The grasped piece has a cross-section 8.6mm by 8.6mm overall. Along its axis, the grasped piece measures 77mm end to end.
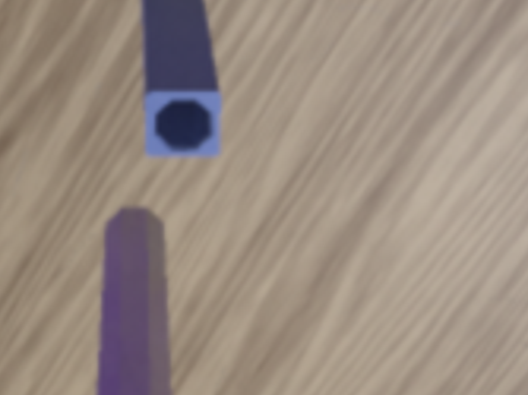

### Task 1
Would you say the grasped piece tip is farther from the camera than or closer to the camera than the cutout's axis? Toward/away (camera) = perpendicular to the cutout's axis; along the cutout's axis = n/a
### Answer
closer
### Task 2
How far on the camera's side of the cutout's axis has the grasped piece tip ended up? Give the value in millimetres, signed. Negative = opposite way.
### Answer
+5
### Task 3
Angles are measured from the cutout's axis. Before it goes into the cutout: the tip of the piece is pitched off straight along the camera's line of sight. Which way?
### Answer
Away from the lens
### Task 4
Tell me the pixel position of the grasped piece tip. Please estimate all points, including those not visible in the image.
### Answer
(135, 231)
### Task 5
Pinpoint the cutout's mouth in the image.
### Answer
(183, 124)
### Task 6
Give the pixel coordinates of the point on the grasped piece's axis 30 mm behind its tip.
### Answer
(134, 379)
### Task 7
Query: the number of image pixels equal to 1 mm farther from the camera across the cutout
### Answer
4.9
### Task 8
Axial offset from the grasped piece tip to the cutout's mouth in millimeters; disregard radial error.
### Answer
34 mm
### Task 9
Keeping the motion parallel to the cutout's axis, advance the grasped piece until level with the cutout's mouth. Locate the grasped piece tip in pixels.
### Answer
(132, 105)
